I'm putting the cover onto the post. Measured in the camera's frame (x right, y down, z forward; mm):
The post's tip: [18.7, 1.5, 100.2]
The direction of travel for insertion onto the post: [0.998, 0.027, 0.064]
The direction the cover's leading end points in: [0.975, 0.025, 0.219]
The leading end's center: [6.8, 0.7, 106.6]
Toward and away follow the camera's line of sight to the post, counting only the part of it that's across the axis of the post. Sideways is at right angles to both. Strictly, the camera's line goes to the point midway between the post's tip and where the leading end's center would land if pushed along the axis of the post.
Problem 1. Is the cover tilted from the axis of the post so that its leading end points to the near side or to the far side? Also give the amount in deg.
Far side, 9 degrees
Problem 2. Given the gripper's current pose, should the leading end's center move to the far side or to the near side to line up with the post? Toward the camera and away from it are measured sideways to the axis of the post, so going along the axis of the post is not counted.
Near side
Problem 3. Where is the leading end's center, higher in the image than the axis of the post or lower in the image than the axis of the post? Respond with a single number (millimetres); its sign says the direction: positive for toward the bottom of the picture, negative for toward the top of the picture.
-1
